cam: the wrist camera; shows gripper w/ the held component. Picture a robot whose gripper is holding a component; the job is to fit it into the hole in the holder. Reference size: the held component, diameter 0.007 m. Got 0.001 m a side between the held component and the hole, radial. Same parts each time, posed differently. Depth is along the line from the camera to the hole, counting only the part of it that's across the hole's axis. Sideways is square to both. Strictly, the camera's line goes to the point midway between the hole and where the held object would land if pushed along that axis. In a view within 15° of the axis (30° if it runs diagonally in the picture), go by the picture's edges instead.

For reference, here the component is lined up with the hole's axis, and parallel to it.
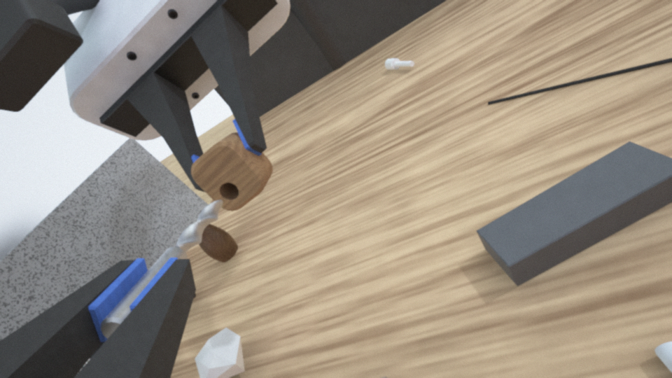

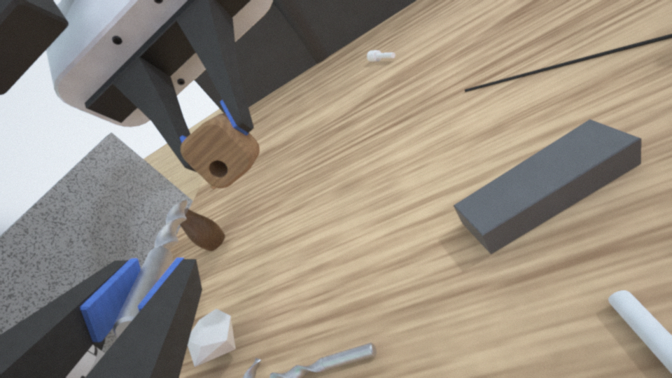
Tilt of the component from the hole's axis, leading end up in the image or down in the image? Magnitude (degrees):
0 degrees

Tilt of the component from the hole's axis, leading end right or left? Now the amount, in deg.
left, 12 degrees

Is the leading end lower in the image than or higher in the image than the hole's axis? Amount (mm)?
lower, 7.2 mm

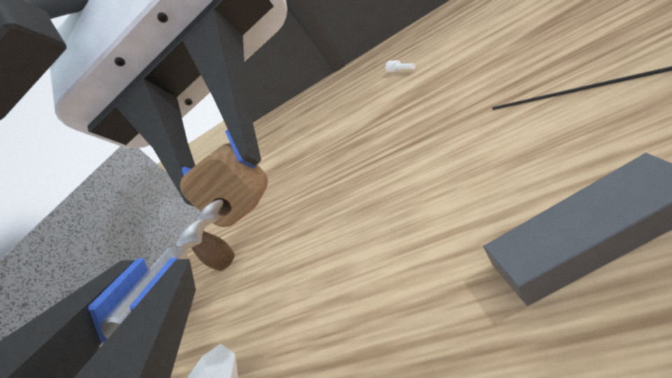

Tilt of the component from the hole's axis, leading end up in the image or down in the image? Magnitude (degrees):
0 degrees

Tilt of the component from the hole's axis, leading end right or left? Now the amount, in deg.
0 degrees

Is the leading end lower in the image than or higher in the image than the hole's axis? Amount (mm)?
higher, 3.1 mm

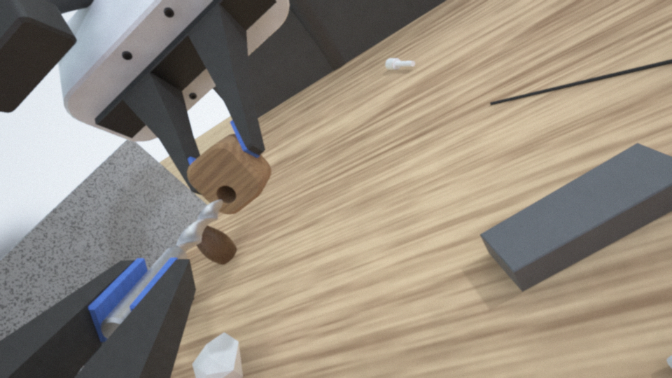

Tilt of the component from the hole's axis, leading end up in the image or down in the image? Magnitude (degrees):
0 degrees

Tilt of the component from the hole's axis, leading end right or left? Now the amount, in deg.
0 degrees

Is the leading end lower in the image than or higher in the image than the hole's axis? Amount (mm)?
0.0 mm

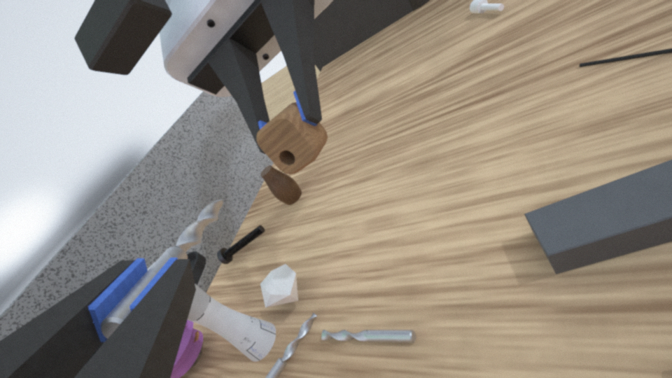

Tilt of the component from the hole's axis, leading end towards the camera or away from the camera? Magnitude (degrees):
away, 17 degrees

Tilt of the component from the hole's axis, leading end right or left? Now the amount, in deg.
left, 3 degrees

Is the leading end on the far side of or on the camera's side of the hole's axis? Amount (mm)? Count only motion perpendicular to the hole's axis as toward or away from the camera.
far side, 9.9 mm

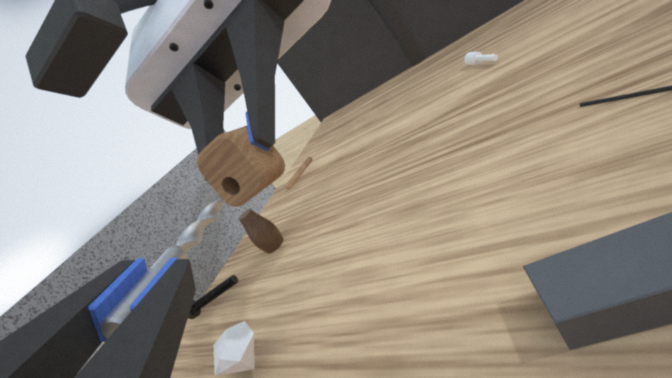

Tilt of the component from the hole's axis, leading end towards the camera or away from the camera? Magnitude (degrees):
away, 13 degrees

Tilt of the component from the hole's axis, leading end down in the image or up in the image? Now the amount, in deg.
up, 8 degrees

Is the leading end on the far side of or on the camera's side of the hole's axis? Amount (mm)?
far side, 2.3 mm

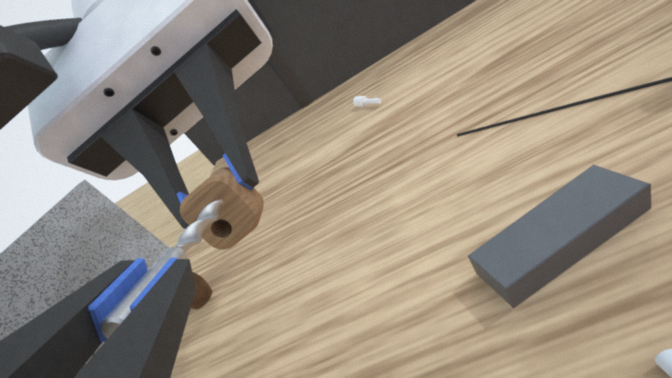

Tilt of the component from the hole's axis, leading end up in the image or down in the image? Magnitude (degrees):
up, 6 degrees

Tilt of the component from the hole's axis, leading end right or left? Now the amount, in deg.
right, 7 degrees

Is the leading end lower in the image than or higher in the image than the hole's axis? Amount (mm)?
higher, 12.0 mm

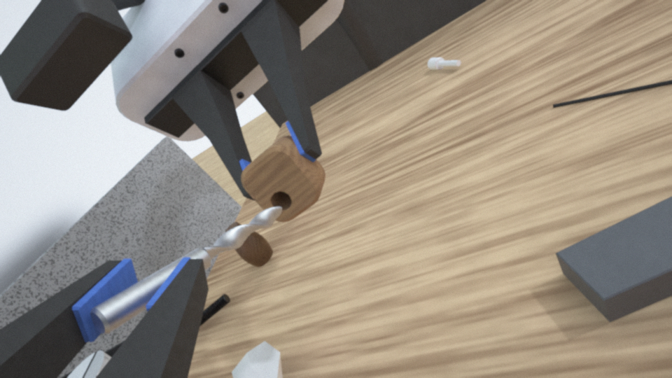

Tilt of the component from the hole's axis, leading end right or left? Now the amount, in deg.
right, 20 degrees

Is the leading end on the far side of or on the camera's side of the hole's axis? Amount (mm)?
far side, 1.7 mm
